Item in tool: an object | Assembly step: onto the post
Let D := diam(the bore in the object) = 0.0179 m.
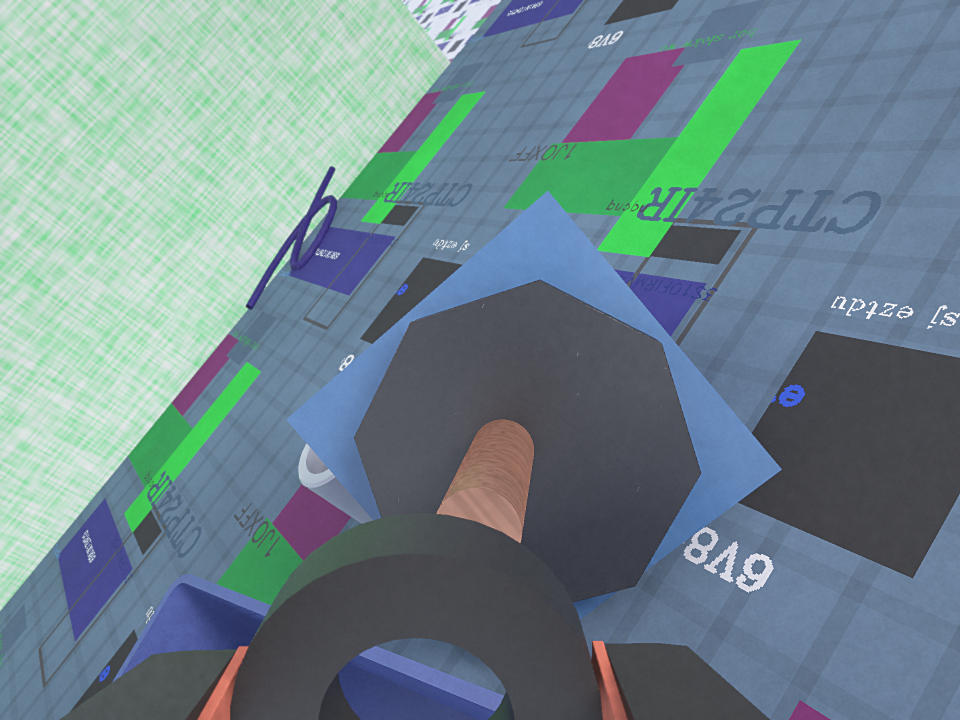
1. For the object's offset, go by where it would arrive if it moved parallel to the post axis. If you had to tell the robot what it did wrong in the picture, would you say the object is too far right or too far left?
I'd say it's too far left.

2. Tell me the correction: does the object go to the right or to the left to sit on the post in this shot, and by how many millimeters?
To the right, 1.0 millimeters

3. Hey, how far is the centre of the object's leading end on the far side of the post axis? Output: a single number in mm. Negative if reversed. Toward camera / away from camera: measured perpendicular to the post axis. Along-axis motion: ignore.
+2.4
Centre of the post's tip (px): (477, 531)
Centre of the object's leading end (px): (424, 667)
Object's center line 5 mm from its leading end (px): (420, 696)
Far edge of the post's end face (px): (463, 571)
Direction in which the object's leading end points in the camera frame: [-0.01, -0.17, 0.99]
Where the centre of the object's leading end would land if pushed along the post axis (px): (466, 543)
